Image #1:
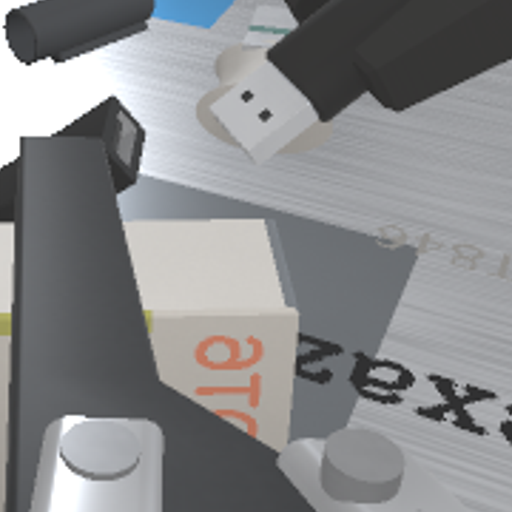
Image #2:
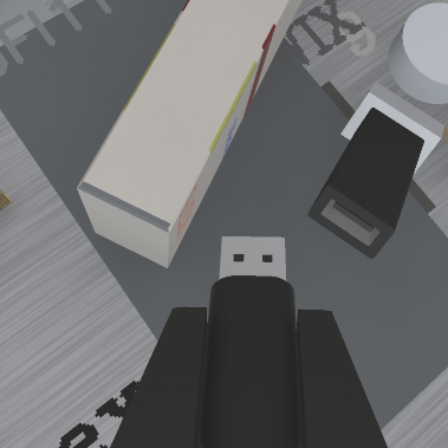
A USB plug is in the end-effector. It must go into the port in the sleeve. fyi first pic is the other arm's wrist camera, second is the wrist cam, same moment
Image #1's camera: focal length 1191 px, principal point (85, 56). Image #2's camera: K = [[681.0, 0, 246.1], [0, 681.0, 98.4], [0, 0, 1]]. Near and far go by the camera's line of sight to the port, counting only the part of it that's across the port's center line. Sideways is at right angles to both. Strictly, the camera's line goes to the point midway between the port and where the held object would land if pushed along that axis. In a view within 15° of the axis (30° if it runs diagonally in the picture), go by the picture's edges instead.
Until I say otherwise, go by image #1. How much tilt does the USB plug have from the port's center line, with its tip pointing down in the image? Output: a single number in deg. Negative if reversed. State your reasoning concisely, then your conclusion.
Tip at (232, 137)
30 mm back along its center line: (385, 15)
If it were straight, that would be at (401, 35)
The difference has a component of 23.9 px up in the image
At about 6.79 px/mm, that's 23.9 / 6.79 = 3.5 mm
Its rear end leans asin(3.5 / 30) = 7° that way, so its tip points down in the image
=> 7
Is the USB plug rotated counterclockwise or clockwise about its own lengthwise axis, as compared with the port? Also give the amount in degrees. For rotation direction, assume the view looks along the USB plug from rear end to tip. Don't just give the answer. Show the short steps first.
Across its tip, its midline runs from (213, 115) to (252, 160)
Matched to the port, that would run from (221, 125) to (244, 148)
So it's rolled about 25° counterclockwise
=> 25 deg counterclockwise
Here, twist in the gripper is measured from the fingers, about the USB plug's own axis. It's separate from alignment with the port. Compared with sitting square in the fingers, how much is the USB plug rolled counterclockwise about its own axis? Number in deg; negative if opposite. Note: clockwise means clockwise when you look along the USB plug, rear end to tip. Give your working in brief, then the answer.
Across its tip, its midline runs from (213, 115) to (252, 160)
Square in the fingers, that would run from (213, 115) to (252, 160)
So it's rolled about 0°
=> 0
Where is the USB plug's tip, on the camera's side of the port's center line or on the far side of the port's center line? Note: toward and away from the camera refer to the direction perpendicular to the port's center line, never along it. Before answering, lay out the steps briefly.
Image #1: tip at (232, 137), port at (124, 137)
Image #2: tip at (253, 244), port at (350, 222)
Let g be the gap along the axis, d the offset away from image #1's camera, and s the offset downward in image #1
s ≈ 9.0 mm
In image #1 it looks 14.1 mm out along the axis: 0.91 g + 0.4 d - 0.01 s = 14.1
In image #2 it looks -14.9 mm across the axis (right is positive): 0.83 d - 0.56 s = -14.9
Solving: g = 20.8 mm, d = -11.9 mm
=> Camera's side
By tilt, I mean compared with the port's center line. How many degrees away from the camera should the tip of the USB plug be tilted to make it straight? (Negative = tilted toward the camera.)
22°
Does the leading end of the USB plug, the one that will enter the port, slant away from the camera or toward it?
toward
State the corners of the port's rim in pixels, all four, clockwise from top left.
(119, 109), (136, 128), (129, 167), (110, 146)
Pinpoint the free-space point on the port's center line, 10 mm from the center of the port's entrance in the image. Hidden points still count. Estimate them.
(170, 108)
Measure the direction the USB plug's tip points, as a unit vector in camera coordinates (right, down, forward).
[-0.78, 0.62, 0.01]
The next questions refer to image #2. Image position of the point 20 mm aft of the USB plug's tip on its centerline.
(251, 331)
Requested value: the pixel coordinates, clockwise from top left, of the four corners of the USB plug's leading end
(221, 235), (284, 236), (284, 253), (222, 251)
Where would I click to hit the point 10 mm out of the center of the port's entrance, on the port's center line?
(339, 246)
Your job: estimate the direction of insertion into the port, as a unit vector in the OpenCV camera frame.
[0.36, -0.33, 0.87]
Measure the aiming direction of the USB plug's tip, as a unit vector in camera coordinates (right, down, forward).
[0.02, -0.55, 0.83]
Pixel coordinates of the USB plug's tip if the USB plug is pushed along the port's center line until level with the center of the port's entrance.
(286, 195)
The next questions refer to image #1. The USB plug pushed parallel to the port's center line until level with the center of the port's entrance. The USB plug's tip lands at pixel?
(127, 200)
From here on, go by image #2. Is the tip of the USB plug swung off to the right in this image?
No.
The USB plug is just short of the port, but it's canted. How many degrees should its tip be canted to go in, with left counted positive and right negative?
-23°
